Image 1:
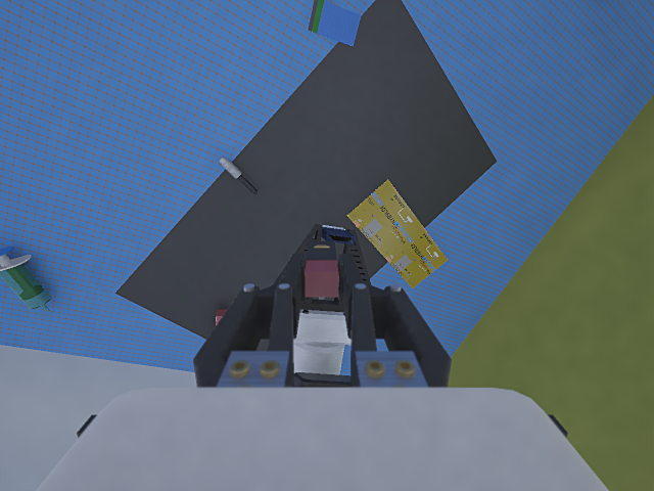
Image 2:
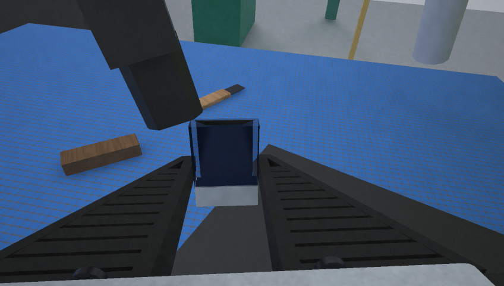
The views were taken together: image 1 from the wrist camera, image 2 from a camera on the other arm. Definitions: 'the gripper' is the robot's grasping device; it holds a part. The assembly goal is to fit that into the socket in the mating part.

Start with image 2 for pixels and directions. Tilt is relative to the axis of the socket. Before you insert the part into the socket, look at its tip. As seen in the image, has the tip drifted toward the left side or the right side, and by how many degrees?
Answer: The right side, 13.5 degrees
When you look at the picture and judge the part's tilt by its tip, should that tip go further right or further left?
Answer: The tip should go further left.
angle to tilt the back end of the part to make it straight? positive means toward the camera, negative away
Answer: -4.0°
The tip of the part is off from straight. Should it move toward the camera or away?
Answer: toward
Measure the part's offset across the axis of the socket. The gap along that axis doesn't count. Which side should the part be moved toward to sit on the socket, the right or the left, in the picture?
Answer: right
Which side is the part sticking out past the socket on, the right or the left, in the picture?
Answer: left
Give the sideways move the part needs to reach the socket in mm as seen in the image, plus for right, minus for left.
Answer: +15 mm
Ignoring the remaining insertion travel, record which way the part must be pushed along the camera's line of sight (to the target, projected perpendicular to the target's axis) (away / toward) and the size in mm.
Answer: Away, 3 mm
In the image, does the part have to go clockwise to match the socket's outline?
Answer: Yes.
